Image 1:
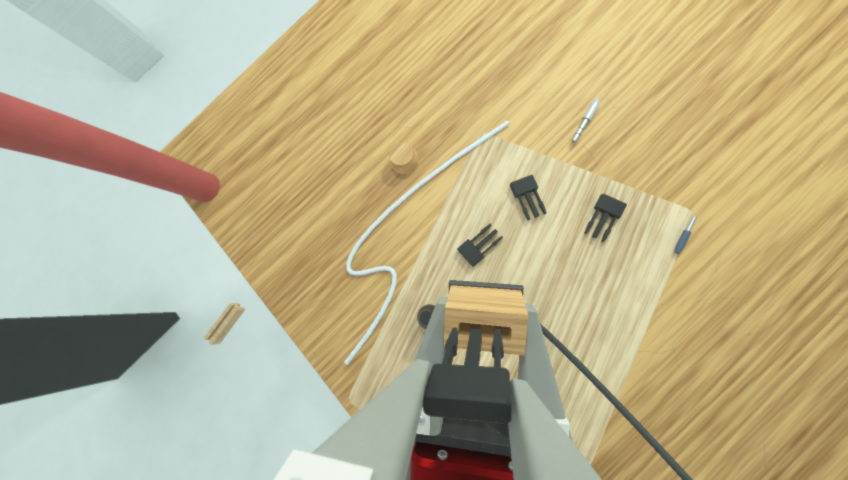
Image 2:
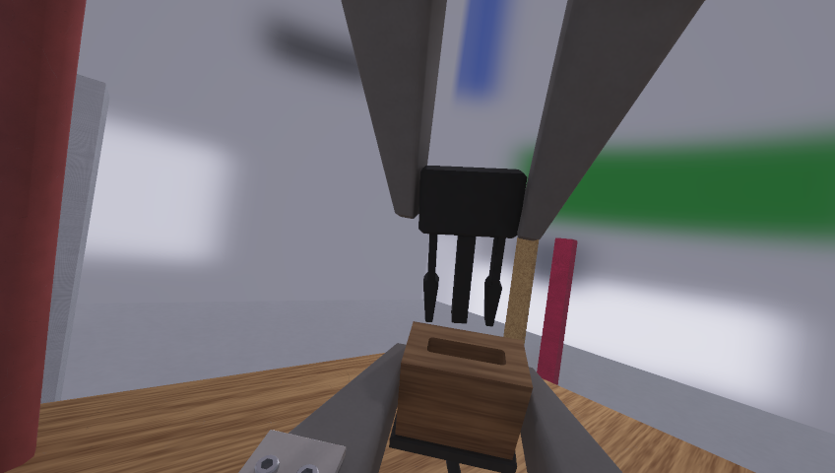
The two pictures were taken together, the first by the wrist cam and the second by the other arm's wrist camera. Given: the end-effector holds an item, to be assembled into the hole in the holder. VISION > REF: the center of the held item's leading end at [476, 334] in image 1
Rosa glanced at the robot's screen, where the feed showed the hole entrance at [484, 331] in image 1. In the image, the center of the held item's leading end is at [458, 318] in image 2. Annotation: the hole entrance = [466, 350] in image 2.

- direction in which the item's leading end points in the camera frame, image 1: [0.23, -0.21, 0.95]
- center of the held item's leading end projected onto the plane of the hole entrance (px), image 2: [455, 342]
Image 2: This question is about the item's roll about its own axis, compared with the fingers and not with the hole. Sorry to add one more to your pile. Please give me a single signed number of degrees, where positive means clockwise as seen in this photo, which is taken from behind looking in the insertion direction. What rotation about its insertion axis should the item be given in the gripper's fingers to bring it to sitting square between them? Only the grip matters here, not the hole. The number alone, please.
11.5
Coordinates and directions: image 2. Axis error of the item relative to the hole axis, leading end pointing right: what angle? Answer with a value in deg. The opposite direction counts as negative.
2.8
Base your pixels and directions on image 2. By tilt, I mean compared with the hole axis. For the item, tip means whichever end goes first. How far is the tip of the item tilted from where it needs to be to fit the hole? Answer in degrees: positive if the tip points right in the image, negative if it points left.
+2.8°
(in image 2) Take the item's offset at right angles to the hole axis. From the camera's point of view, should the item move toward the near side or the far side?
Toward the near side.
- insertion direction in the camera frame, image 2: [-0.08, 0.92, 0.37]
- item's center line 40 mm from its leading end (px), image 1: [467, 393]
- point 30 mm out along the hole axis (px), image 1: [484, 369]
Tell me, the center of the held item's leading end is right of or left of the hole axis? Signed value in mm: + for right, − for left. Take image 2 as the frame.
-4.0
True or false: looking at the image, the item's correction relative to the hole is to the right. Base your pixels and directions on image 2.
True
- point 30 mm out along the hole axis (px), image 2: [480, 267]
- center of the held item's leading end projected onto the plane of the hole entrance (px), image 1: [476, 324]
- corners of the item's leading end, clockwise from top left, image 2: [425, 311], [490, 315], [493, 326], [425, 321]
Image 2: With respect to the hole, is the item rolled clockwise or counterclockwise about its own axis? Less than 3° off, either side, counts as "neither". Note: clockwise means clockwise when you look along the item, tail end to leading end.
counterclockwise
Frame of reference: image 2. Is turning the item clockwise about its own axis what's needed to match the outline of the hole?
yes
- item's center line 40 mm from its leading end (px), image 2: [470, 196]
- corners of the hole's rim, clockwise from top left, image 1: [458, 322], [512, 327], [510, 341], [458, 335]
